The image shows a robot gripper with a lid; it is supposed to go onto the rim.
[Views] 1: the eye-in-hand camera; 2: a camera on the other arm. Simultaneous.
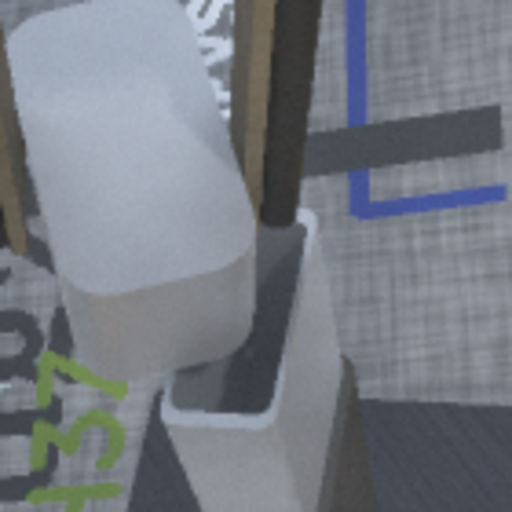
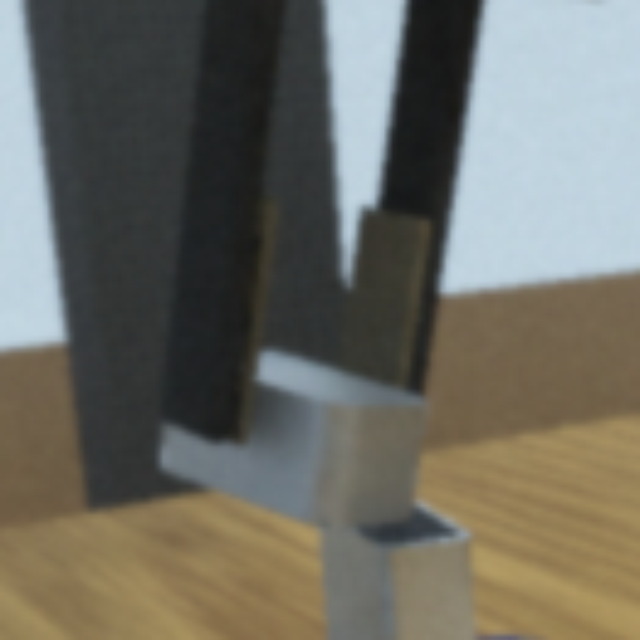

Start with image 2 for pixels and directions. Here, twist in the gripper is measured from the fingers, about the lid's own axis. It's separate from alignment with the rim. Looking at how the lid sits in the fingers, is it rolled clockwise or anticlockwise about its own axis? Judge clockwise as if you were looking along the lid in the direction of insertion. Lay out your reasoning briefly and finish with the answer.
Across its leading end, its midline runs from (230, 497) to (336, 489)
Square in the fingers, that would run from (223, 494) to (343, 492)
So it's rolled about 10° anticlockwise
=> anticlockwise
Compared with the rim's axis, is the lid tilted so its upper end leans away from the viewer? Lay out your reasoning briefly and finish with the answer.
If it were straight, the lid would be seen about 76° from end-on
It's seen about 77° from end-on
Its upper end leans 77 - 76 = 1° away from the viewer, so its leading end points toward the viewer
=> yes
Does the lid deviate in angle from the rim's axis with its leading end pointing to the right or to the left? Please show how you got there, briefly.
Leading end at (285, 493)
10 mm back along its center line: (295, 402)
If it were straight, that would be at (277, 402)
The difference has a component of 18.3 px to the right
At about 9.44 px/mm, that's 18.3 / 9.44 = 1.9 mm
Its upper end leans asin(1.9 / 10) = 11° that way, so its leading end points to the left
=> left
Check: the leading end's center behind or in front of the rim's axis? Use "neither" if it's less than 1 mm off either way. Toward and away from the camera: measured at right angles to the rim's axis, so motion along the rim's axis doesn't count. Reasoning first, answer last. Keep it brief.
Image 2: leading end at (285, 493), rim at (391, 518)
Image 1: leading end at (137, 238), rim at (239, 314)
Let g be the gap along the axis, d the offset away from image 2's camera, and s the offset to the right in image 2
s ≈ -11.2 mm
In image 2 it looks 3.3 mm out along the axis: 0.96 g + 0.27 d + 0.01 s = 3.3
In image 1 it looks -6.8 mm across the axis (right is positive): 0.67 d + 0.74 s = -6.8
Solving: g = 2.9 mm, d = 2.2 mm
=> behind
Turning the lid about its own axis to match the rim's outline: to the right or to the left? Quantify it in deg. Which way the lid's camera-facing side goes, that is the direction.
26 degrees left
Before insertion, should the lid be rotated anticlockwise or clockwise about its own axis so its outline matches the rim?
clockwise
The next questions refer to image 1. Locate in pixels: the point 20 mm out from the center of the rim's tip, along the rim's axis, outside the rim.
(190, 145)
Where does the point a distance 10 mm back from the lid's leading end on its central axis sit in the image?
(128, 161)
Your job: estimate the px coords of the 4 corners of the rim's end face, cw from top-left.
(208, 209), (319, 208), (274, 430), (156, 423)
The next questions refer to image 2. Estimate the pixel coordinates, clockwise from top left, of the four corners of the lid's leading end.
(144, 464), (251, 458), (427, 521), (324, 532)
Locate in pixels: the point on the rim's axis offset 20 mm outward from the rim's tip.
(379, 334)
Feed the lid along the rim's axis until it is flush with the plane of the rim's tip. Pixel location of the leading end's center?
(287, 518)
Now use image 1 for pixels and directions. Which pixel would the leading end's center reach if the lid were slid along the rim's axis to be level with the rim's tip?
(145, 259)
